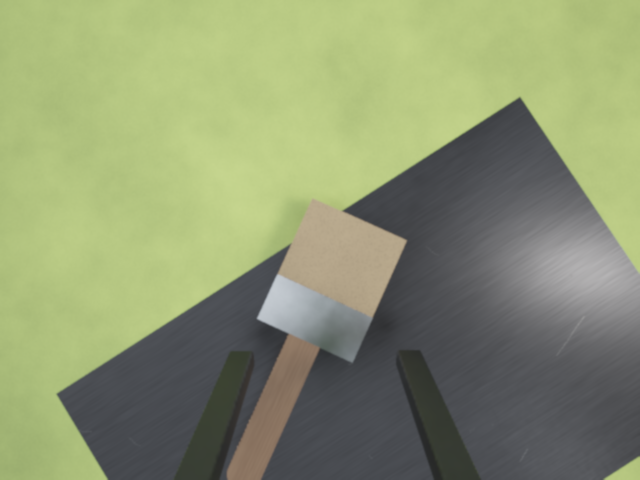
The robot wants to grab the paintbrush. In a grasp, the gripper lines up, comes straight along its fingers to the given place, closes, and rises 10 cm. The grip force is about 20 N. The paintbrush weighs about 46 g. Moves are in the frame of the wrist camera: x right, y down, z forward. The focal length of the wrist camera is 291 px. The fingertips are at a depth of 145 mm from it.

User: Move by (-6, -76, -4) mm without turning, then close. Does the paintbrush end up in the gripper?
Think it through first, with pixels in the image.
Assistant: Open fingertips: (240, 202) and (385, 201)
Their height above the table: 29 mm
Way in: clear.
Between the pads: nothing. They close 16 mm short of it.
Answer: No

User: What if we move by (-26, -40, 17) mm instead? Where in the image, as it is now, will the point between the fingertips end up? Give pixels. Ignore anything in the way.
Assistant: (278, 272)

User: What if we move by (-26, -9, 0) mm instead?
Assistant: (273, 339)

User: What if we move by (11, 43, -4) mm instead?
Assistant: (347, 449)
